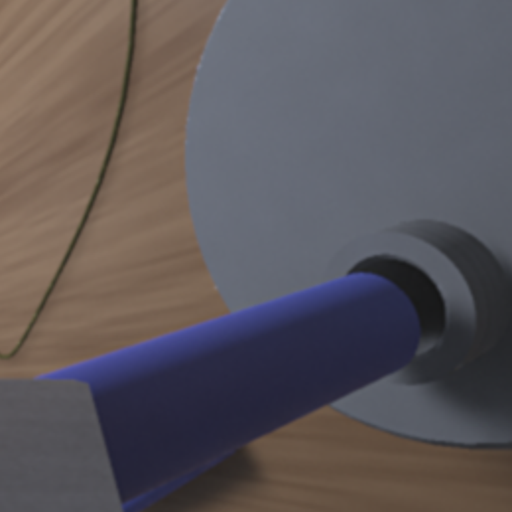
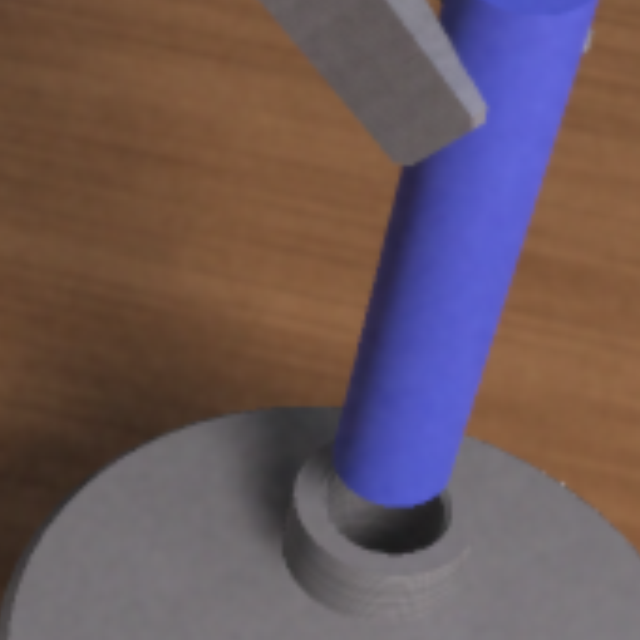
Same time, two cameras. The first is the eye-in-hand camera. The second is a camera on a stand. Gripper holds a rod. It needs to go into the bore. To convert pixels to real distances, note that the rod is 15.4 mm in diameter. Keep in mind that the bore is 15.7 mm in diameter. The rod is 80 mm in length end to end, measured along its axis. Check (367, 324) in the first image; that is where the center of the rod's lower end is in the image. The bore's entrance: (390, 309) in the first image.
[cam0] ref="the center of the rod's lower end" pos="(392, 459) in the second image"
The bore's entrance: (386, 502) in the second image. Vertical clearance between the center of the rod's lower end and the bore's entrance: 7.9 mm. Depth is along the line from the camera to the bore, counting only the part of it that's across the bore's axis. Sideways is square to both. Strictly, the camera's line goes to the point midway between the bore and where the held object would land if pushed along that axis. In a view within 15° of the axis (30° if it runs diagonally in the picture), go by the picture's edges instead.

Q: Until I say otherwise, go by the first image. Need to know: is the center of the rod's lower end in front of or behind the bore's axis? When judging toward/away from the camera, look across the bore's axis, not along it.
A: in front
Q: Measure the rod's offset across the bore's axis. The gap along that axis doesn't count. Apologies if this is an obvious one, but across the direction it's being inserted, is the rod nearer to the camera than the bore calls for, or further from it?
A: nearer
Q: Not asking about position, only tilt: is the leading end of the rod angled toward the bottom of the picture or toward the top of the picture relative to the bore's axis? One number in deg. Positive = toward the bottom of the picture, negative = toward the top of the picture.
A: 1.1
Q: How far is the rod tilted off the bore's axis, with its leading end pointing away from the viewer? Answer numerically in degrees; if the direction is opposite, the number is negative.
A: 1.3
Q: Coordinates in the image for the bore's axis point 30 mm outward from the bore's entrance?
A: (262, 365)
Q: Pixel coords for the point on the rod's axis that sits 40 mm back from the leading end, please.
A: (170, 403)
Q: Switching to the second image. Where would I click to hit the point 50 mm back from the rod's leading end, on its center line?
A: (470, 176)
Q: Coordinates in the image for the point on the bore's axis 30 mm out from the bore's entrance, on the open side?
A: (434, 345)
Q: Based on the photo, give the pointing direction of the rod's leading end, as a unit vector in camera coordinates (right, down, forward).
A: [-0.02, 0.55, 0.84]
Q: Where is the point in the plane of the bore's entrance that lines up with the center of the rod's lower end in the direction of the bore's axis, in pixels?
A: (380, 498)
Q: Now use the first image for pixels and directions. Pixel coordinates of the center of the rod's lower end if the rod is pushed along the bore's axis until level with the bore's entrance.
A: (396, 311)
